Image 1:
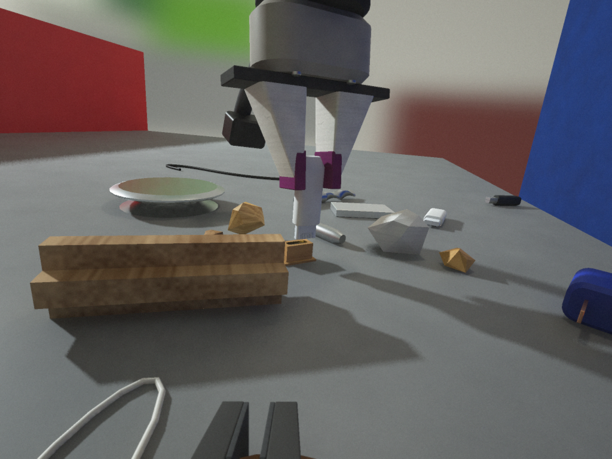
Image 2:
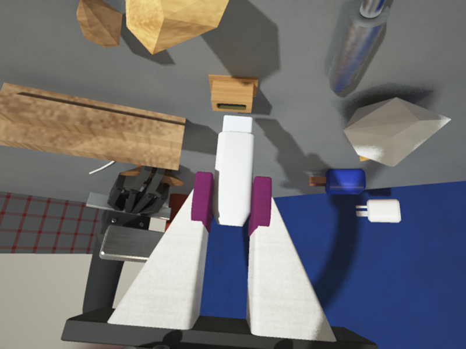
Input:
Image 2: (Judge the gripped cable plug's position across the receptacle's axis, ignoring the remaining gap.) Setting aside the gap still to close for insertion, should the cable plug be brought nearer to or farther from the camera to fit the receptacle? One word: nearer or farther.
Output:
nearer
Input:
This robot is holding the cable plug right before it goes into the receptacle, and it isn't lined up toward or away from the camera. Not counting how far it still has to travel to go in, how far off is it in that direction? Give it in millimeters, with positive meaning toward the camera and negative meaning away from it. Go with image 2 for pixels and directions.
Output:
-3.2 mm
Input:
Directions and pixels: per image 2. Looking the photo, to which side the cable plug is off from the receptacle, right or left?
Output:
Right
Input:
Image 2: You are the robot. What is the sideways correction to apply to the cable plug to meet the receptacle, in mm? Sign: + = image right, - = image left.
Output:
-3.6 mm
